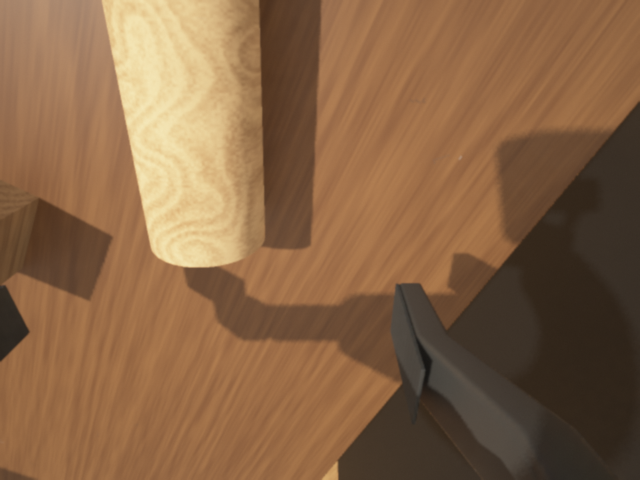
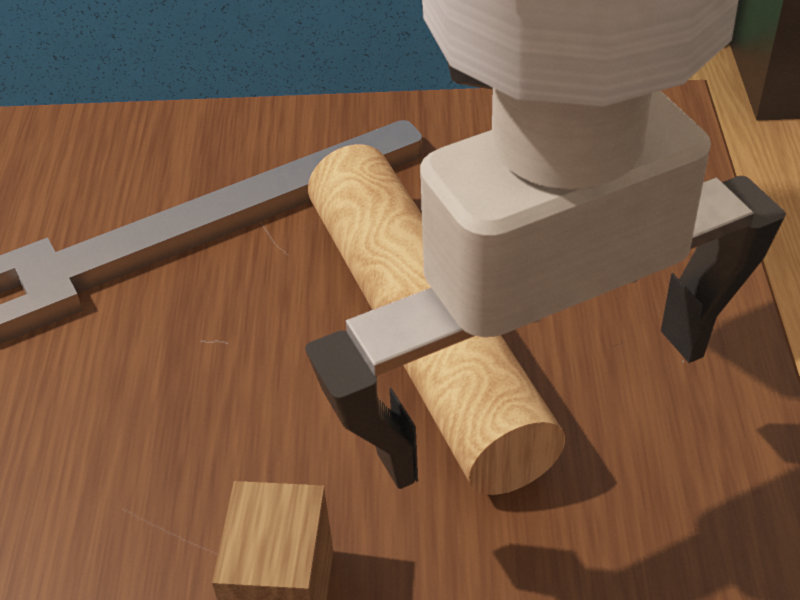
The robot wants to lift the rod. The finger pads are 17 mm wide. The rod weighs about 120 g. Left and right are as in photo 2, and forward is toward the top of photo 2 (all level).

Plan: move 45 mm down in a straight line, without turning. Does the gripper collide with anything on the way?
No
